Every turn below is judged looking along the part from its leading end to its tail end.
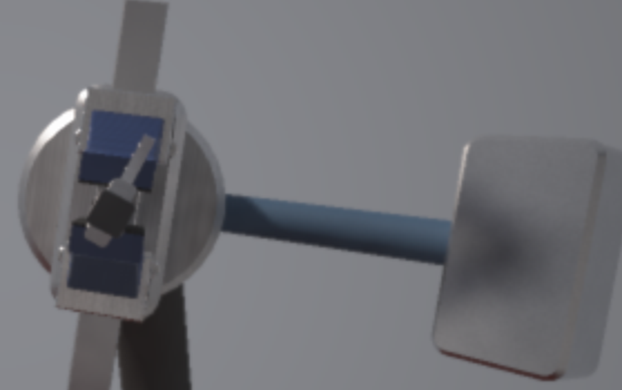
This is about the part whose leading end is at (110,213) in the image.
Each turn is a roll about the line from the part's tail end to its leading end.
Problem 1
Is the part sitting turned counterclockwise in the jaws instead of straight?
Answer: no
